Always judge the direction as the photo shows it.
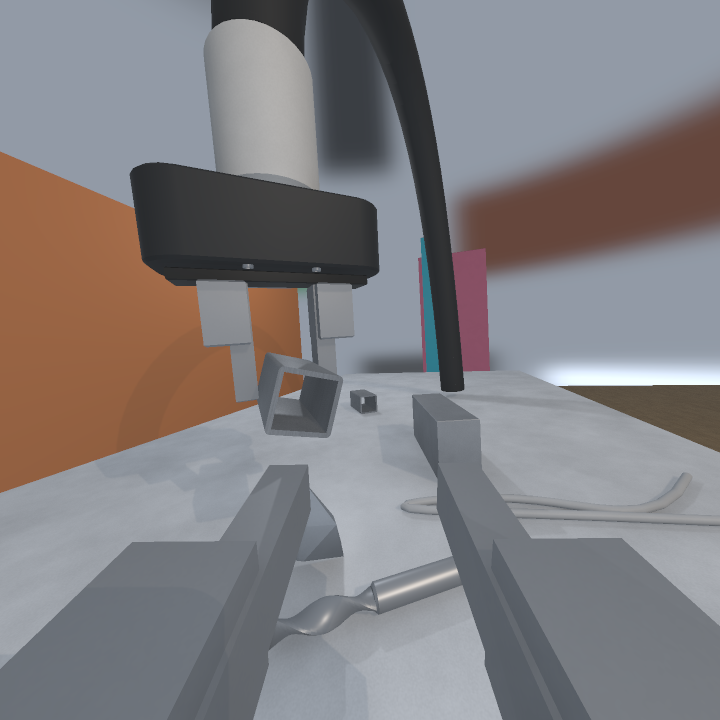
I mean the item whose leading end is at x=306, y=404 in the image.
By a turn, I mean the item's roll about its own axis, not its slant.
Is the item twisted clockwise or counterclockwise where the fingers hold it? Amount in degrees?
Clockwise, 17°
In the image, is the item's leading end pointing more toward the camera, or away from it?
Toward
